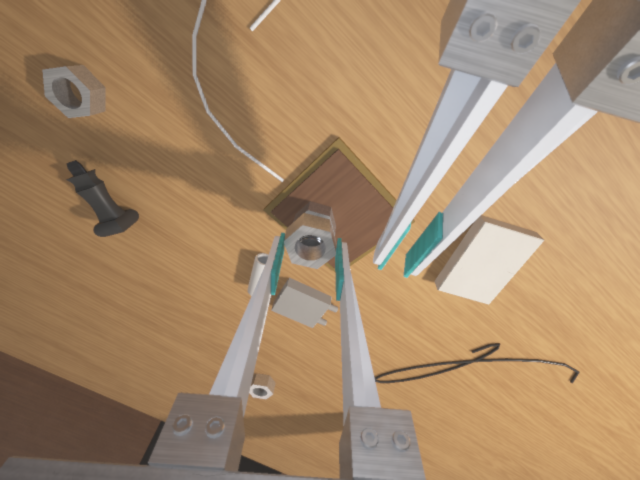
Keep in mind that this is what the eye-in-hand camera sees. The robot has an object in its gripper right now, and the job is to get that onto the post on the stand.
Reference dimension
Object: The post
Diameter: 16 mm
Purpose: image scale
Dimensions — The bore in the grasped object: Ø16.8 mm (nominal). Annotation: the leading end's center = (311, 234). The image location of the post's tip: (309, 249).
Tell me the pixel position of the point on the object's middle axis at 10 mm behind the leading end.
(310, 244)
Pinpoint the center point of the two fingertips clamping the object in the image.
(310, 244)
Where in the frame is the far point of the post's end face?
(308, 258)
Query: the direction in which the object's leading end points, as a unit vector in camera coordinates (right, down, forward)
[0.03, -0.55, 0.83]
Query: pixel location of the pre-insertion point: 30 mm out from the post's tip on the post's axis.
(303, 282)
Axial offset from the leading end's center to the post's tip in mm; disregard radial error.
3 mm
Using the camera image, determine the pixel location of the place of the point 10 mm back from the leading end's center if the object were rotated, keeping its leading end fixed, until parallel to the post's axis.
(309, 244)
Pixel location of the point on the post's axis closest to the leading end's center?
(309, 251)
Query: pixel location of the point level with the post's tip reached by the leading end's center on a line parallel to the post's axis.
(312, 232)
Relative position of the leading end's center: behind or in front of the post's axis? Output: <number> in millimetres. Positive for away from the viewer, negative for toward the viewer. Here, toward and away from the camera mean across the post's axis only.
-12
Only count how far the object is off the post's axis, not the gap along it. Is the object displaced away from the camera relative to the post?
No
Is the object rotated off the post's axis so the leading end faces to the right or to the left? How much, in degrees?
left, 4°
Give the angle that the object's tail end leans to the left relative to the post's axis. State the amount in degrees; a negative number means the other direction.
-4
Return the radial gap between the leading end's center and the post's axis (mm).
12 mm
